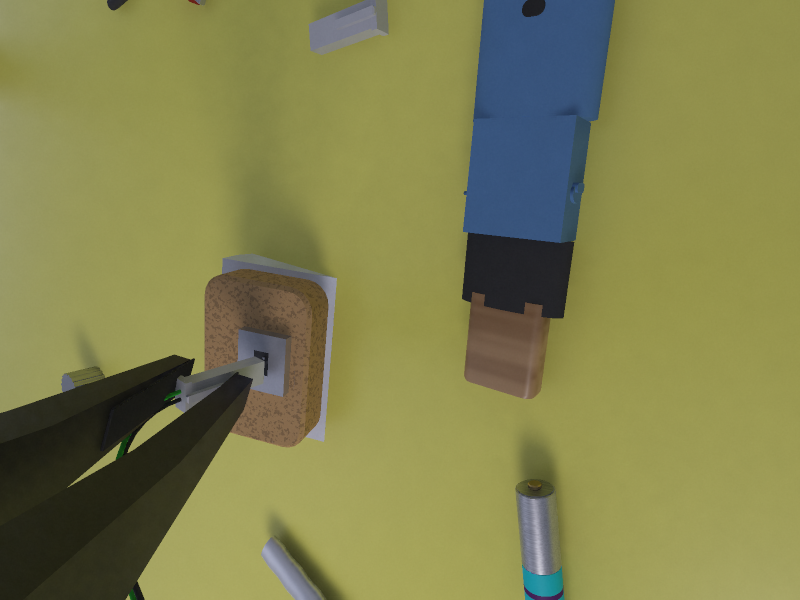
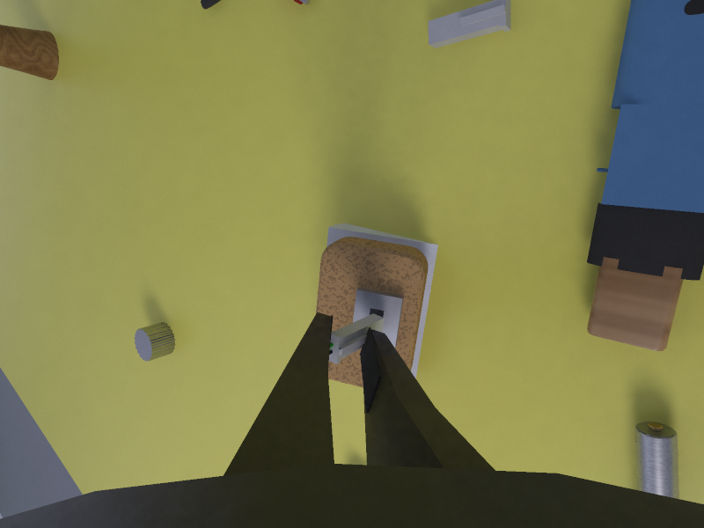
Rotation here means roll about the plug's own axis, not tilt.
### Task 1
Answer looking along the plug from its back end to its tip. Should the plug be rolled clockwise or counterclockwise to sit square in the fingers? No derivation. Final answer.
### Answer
clockwise
